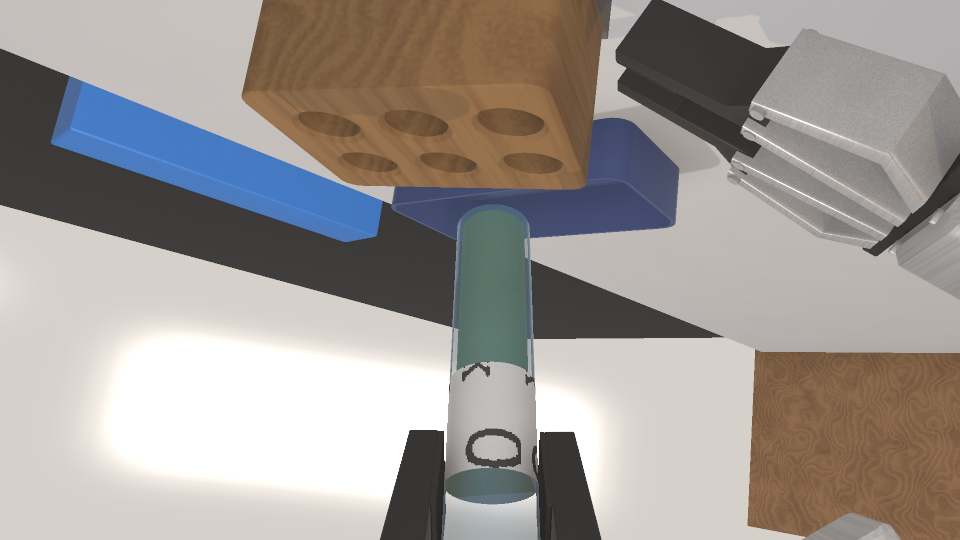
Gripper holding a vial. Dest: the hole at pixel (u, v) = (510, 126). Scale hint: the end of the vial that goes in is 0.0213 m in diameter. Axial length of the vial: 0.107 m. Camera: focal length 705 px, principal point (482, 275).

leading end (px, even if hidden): (493, 227)
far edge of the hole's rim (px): (508, 140)
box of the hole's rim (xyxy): [476, 110, 543, 140]
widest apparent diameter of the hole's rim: 67 px
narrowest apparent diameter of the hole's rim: 29 px
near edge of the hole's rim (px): (512, 111)
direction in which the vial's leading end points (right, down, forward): [0.02, -0.78, 0.62]
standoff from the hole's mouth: 48 mm
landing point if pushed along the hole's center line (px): (513, 78)
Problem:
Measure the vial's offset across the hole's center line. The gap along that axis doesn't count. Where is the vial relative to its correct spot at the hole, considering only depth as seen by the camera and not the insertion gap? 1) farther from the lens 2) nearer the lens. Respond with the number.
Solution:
2
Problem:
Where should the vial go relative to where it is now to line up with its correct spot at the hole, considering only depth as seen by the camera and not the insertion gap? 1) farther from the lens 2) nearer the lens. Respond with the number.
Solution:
1
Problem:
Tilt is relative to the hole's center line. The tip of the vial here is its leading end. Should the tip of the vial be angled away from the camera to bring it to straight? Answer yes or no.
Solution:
no
